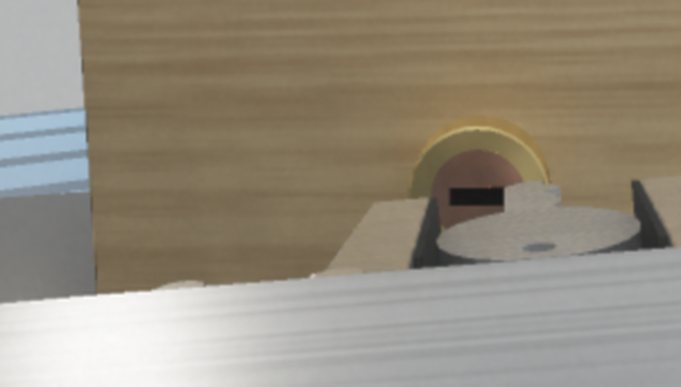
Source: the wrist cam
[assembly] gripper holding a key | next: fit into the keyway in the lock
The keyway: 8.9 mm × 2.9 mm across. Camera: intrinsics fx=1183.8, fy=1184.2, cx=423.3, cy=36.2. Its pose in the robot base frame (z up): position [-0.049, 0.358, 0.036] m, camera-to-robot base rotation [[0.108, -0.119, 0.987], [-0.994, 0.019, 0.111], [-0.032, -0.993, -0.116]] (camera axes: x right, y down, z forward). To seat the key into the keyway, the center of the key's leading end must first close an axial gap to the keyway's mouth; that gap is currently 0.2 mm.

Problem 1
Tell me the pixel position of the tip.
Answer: [533, 189]

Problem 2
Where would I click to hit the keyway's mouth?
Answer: [478, 196]

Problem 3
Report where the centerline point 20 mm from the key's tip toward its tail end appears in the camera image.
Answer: [536, 220]

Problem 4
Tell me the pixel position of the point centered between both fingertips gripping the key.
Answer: [537, 223]

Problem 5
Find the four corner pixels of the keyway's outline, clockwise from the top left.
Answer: [448, 187], [507, 187], [508, 205], [449, 205]

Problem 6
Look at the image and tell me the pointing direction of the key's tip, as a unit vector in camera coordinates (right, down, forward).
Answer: [0.07, -0.08, 0.99]

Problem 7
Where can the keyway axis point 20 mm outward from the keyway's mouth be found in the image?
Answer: [469, 233]

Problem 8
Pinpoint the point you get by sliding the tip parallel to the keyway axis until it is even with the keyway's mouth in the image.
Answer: [533, 188]

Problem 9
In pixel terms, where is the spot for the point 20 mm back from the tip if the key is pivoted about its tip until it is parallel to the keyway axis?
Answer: [531, 225]

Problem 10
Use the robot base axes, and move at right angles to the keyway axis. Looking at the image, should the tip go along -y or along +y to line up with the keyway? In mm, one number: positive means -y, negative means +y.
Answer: -8.4

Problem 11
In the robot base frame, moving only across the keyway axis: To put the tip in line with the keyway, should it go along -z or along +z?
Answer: -z

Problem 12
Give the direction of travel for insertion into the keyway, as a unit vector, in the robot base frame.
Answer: [1.00, 0.00, 0.00]

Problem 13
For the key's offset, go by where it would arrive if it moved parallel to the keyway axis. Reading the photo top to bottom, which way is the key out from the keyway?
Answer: Toward the top

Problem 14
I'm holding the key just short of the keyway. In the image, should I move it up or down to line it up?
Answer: down

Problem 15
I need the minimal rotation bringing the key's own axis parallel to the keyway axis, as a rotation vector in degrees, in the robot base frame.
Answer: [0, -2, -2]

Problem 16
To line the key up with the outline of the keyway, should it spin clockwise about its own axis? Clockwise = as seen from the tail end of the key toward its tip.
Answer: yes

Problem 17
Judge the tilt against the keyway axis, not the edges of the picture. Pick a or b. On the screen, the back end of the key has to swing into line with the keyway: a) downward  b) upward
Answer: a

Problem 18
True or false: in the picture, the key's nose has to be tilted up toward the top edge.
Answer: True

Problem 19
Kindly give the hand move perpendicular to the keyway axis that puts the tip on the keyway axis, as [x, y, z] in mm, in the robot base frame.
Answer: [0.0, 8.4, -1.2]
